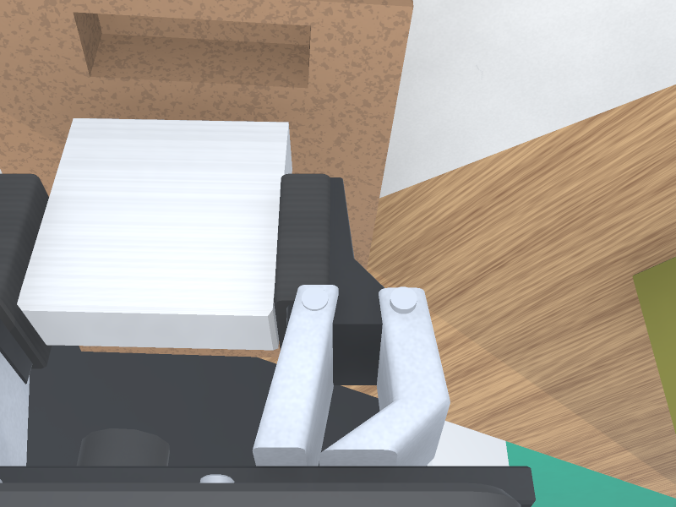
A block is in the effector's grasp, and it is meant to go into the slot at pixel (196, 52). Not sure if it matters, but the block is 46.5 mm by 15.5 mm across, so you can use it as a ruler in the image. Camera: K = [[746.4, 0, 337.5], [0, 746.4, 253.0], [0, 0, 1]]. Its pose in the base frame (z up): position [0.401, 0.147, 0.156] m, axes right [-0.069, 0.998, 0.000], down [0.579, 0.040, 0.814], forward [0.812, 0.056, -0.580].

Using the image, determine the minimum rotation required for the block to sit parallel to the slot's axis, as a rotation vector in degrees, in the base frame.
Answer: [-1, -2, 0]
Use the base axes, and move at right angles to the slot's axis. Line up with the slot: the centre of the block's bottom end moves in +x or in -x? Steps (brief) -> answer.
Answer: Move right ≈ -1.1 mm, along [0.20, 0.98, 0.00]
Move away from the camera ≈ -18.4 mm, along [0.98, -0.20, 0.00]
x: -1.1 × 0.2 + -18.4 × 0.98 = -18.3 mm
Final answer: -x
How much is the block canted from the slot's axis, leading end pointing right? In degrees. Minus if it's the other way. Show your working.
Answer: Leading end at [187, 141]
30 mm back along its center line: [166, 252]
If it were straight, that would be at [169, 250]
The difference has a component of 2.6 px left
At about 5.08 px/mm, that's 2.6 / 5.08 = 0.5 mm
Its tail end leans asin(0.5 / 30) = 1° that way, so its leading end points right
Final answer: +1
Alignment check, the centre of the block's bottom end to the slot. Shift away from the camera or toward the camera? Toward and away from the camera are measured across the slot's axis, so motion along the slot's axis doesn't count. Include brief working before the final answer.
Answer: Leading end at [187, 141], slot at [196, 52]
Gap along the axis ≈ 8.7 mm
Pushed straight in, it lands at [191, 114]
Its miss has a component of 61.9 px away from the camera
Scale that way ≈ 3.37 px/mm
Offset = 61.9 / 3.37 = 18.4 mm
Final answer: toward
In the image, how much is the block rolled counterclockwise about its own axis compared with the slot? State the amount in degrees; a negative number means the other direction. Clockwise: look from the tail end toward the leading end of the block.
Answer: +4
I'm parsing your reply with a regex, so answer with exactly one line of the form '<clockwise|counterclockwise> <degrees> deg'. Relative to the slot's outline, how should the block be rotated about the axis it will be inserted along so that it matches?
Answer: clockwise 4 deg
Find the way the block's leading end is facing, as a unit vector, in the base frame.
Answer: [-0.03, 0.02, -1.00]
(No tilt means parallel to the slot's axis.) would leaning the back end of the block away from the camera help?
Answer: no
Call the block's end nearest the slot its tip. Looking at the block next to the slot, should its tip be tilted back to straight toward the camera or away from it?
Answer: Its tip should be tilted back away from the camera.
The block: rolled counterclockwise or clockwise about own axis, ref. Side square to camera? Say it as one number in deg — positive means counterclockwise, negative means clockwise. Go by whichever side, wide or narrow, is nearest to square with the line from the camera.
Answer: +16
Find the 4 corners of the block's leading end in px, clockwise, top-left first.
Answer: [79, 118], [285, 122], [288, 163], [96, 159]
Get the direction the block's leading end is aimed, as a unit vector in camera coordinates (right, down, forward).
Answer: [0.03, -0.83, 0.56]
